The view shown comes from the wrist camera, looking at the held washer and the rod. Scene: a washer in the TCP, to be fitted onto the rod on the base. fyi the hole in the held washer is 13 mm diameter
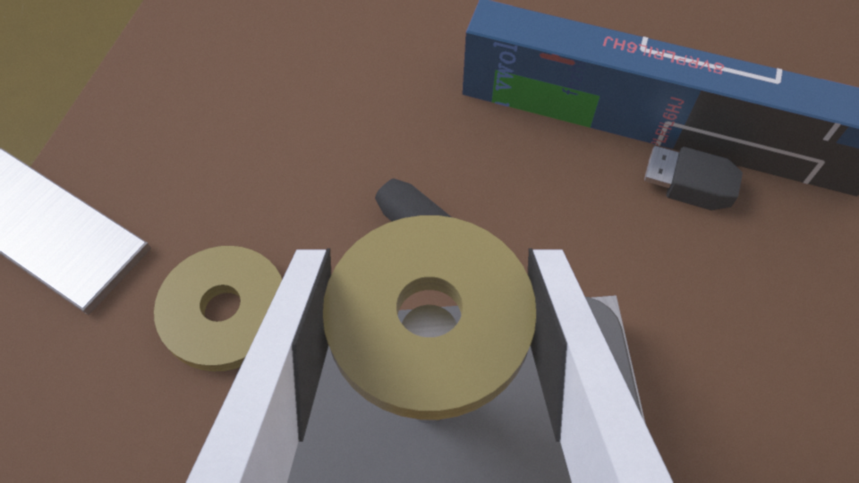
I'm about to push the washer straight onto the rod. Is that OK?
Yes. It's lined up and straight, so slide it straight on.
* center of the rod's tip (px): (429, 331)
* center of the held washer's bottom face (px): (429, 319)
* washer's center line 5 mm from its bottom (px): (429, 308)
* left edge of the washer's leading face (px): (327, 319)
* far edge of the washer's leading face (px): (429, 230)
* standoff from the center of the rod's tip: 6.4 mm
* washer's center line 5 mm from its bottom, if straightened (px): (429, 309)
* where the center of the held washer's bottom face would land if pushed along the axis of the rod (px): (429, 330)
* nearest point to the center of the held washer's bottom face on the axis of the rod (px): (429, 319)
